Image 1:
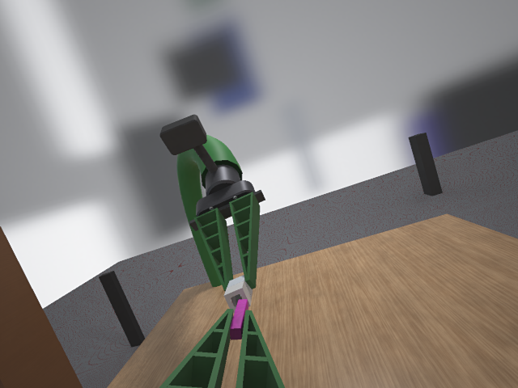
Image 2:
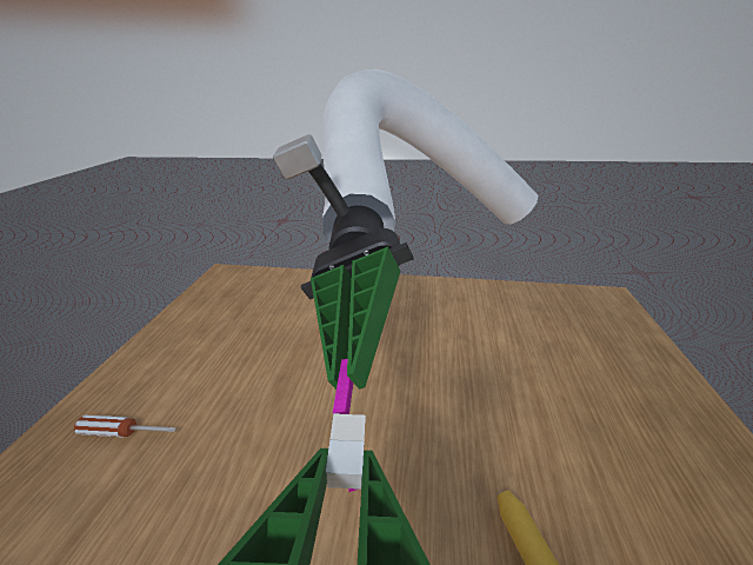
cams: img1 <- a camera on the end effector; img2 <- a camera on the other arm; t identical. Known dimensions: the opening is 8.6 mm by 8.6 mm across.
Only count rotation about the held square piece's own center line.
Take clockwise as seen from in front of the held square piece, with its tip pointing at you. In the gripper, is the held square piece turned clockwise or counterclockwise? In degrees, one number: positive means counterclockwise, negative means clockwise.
-10.7

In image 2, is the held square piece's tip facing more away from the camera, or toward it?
toward
